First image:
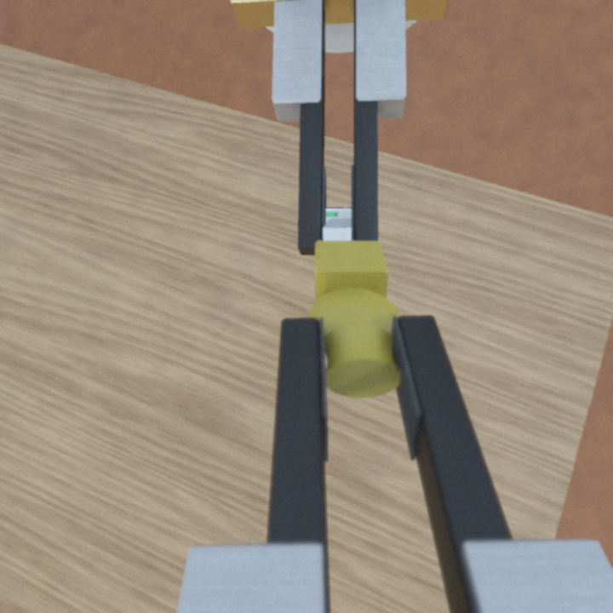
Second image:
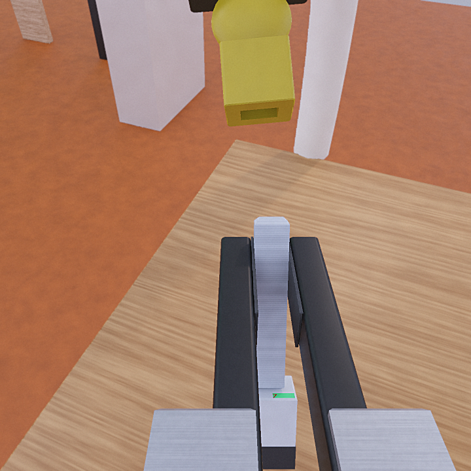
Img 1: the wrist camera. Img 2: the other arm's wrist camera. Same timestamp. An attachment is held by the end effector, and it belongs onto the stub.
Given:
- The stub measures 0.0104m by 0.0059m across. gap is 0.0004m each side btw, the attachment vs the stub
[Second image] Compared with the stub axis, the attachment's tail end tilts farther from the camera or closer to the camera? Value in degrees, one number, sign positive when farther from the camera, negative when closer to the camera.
+21
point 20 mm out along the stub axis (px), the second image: (273, 150)
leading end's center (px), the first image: (346, 262)
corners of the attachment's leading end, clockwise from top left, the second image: (223, 105), (295, 98), (290, 121), (227, 127)
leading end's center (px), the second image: (259, 114)
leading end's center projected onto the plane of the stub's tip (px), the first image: (347, 250)
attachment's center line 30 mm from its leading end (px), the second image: (251, 20)
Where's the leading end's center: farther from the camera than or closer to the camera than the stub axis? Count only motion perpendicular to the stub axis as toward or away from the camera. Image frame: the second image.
farther
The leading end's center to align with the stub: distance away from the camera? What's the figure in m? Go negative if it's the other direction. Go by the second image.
-0.005
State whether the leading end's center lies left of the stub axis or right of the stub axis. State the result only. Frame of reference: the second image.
left
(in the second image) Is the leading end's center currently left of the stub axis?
yes
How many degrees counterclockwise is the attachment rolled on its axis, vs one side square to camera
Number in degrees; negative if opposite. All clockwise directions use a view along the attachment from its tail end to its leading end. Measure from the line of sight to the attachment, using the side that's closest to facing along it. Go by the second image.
+3
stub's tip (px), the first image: (337, 236)
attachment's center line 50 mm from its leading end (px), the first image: (360, 367)
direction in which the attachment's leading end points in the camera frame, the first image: [0.00, -0.56, 0.83]
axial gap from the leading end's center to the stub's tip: 0.030 m
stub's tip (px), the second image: (271, 217)
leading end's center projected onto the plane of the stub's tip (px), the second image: (257, 214)
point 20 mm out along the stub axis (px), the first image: (335, 242)
